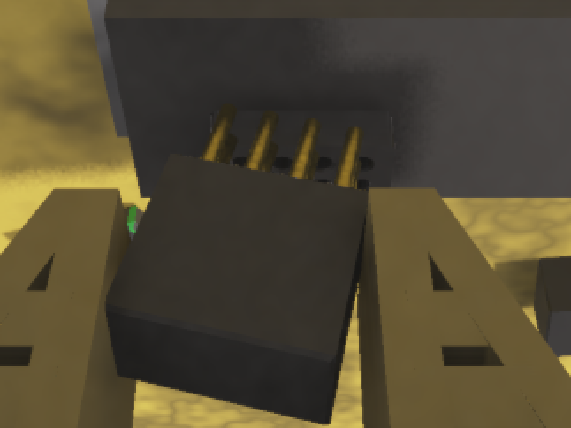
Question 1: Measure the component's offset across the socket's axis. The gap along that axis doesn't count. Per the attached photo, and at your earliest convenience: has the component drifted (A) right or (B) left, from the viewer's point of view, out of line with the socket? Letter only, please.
B
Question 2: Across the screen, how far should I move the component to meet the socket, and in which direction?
0.9 mm to the right
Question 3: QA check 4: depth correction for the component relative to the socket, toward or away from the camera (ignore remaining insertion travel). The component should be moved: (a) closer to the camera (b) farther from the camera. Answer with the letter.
b
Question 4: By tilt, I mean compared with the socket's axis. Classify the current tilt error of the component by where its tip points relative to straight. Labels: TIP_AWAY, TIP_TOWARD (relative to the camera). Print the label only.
TIP_AWAY
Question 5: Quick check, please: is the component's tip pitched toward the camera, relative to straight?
No
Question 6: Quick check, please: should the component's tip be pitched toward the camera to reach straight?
Yes
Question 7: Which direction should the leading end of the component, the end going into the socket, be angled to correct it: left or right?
left
